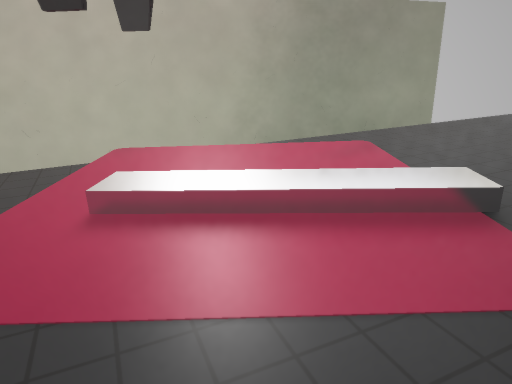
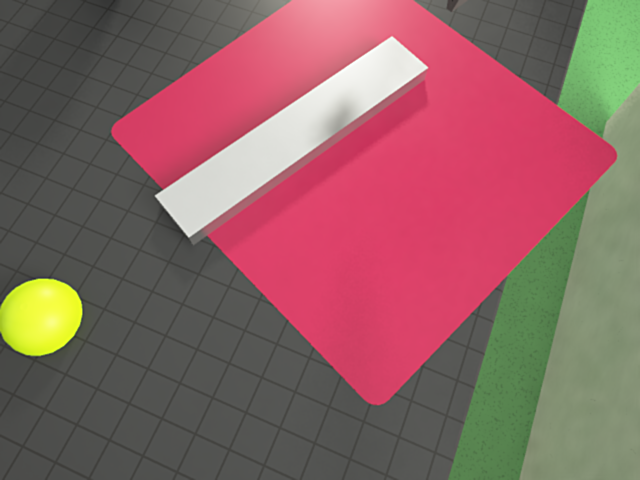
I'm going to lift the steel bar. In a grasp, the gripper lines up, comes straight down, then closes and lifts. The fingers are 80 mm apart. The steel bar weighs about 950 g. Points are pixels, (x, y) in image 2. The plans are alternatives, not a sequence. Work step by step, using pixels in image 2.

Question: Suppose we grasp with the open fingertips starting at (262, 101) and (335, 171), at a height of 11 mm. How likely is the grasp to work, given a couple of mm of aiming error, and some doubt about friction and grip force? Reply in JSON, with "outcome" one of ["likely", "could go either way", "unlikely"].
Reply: Way in: clear.
The fingers overlap it by 3 mm from their tips.
Width at the pads: 40 mm
Once gripped, the pads press on it head-on.
Weight: about 950 g
Center of mass: (299, 133), 4 mm horizontally from the middle of where it's gripped
The pads can hold that.
Answer: {"outcome": "likely"}

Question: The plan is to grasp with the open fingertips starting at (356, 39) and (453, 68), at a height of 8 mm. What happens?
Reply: Way in: clear.
The fingers overlap it by 6 mm from their tips.
They meet a corner or a slope.
That's too steep for friction to hold.
Answer: It slips out as the fingers close.

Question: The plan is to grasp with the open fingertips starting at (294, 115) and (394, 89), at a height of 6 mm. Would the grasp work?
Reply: Way in: a finger hits the steel bar at (396, 73).
Answer: No.

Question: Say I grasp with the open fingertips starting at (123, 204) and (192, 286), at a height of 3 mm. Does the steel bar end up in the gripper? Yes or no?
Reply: Way in: clear.
Between the pads: nothing. They close 10 mm to the side of it.
Answer: No

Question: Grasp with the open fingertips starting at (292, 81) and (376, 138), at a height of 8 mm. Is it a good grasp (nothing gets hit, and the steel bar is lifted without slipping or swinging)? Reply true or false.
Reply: Way in: clear.
The fingers overlap it by 6 mm from their tips.
Width at the pads: 44 mm
Once gripped, the pads press on it about 10° from head-on.
Weight: about 950 g
Center of mass: (299, 133), 33 mm horizontally from the middle of where it's gripped
That's more twist than the pads can resist.
Answer: false

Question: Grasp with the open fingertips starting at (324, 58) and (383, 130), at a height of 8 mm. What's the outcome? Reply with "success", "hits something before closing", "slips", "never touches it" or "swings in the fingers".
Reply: Way in: clear.
The fingers overlap it by 6 mm from their tips.
Width at the pads: 42 mm
Once gripped, the pads press on it about 5° from head-on.
Weight: about 950 g
Center of mass: (299, 133), 53 mm horizontally from the middle of where it's gripped
That's more twist than the pads can resist.
Answer: swings in the fingers

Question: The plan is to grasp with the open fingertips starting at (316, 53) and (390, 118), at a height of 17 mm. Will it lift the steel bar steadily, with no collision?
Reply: Way in: clear.
Between the pads: nothing. They close 3 mm short of it.
Answer: No
